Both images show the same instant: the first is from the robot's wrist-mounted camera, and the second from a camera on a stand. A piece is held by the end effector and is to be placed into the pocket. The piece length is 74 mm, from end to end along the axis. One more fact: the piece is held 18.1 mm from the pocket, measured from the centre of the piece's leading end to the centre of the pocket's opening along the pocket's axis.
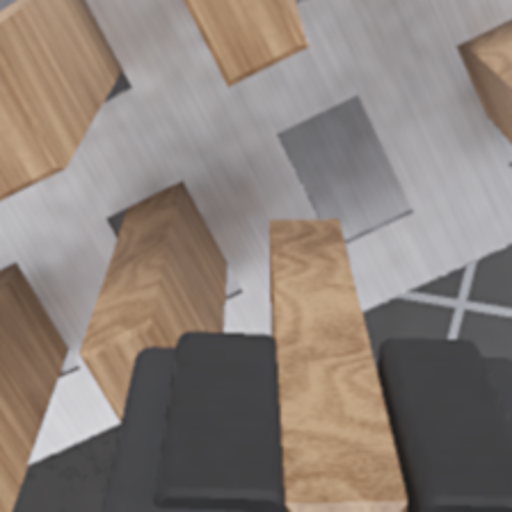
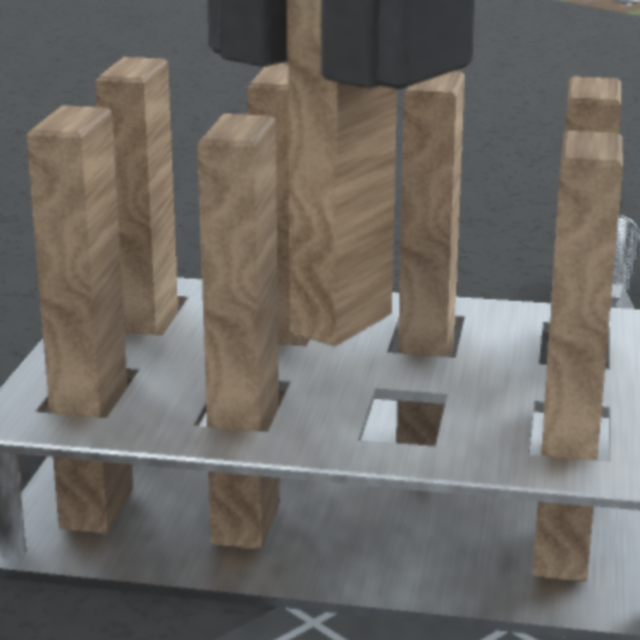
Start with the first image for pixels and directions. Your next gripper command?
Twist the piece 26° counterclockwise, as seen from its back end. Shift the piece 8 mm right and 7 mm toward the camera. Then guide it straight in.
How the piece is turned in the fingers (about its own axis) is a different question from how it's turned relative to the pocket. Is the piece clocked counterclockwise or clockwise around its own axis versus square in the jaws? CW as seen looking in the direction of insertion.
counterclockwise
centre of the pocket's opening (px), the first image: [345, 173]
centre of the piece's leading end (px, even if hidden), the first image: [304, 274]
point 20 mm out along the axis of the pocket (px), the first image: [357, 213]
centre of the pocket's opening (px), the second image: [404, 416]
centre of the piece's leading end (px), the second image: [341, 326]
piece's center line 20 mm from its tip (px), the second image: [342, 210]
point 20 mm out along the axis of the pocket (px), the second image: [406, 307]
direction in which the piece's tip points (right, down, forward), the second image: [0.00, 0.92, 0.40]
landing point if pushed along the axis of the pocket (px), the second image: [341, 425]
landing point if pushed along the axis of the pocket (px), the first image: [299, 233]
